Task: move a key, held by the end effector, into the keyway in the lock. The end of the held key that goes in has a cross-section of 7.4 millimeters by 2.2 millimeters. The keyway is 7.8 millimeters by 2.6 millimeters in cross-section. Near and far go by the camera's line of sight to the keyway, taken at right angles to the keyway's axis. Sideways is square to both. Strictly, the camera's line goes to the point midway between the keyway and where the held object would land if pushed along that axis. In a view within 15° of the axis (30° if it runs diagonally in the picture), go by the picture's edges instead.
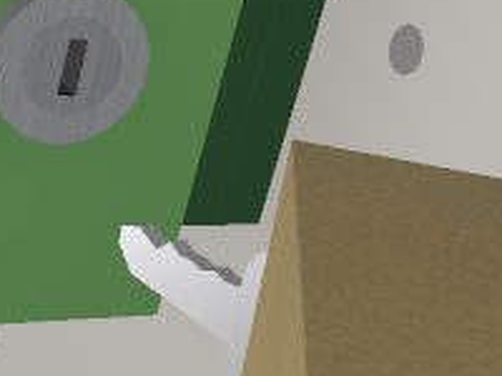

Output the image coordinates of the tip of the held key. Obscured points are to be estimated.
(128, 232)
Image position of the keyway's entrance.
(72, 67)
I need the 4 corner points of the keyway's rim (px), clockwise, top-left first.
(69, 37), (88, 39), (75, 96), (57, 95)
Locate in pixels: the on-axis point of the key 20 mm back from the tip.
(238, 309)
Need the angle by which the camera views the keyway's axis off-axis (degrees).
31.2 degrees
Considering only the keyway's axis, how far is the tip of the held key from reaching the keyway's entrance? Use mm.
20.8 mm
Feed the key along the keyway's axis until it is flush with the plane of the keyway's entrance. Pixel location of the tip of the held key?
(62, 158)
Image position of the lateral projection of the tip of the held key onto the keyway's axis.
(142, 134)
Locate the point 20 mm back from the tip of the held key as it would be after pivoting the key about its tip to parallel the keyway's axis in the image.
(207, 323)
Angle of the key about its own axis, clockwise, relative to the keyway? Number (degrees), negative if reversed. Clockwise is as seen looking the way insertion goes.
-3.1
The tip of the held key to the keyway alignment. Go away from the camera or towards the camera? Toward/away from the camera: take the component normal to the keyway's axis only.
Towards
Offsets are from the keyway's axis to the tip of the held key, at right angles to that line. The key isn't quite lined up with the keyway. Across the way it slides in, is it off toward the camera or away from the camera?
away
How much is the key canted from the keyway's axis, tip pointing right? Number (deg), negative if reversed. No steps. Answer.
-9.5
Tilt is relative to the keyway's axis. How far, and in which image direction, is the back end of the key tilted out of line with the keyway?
9.5° to the right
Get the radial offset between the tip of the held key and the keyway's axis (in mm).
12.8 mm
